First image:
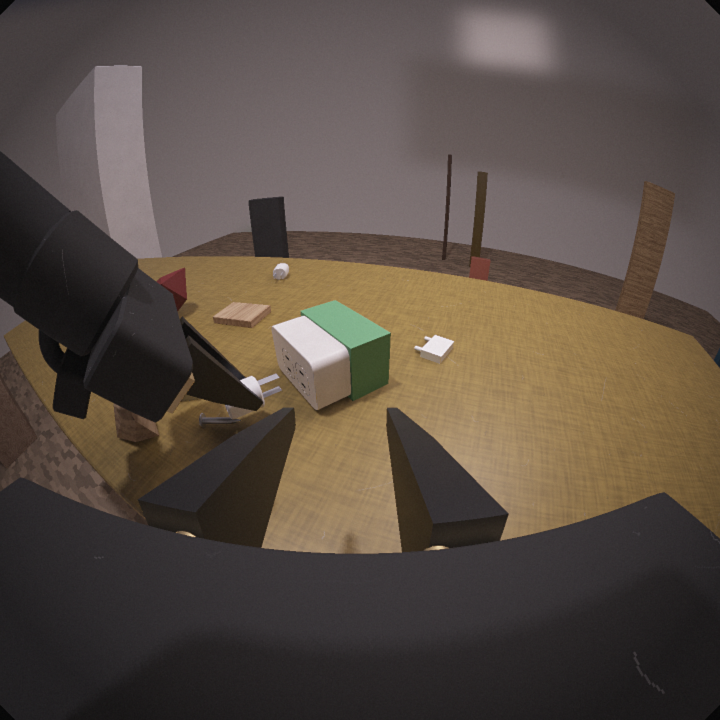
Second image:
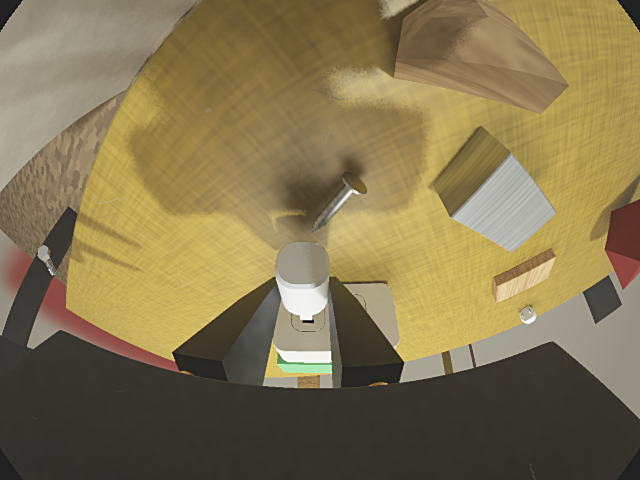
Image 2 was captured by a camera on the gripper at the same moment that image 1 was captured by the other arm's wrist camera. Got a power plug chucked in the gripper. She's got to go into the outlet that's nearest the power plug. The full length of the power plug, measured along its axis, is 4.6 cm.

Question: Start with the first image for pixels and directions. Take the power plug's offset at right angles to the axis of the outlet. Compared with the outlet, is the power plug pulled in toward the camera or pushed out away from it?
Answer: Pulled in
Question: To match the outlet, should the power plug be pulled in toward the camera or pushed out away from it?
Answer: Pushed out
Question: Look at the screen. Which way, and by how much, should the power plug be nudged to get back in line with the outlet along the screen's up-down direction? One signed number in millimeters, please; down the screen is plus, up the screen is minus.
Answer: +5 mm
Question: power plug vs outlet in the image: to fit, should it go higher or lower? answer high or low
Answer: low
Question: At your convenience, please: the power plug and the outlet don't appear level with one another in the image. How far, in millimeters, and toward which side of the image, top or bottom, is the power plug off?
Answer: Toward the top, 5 mm
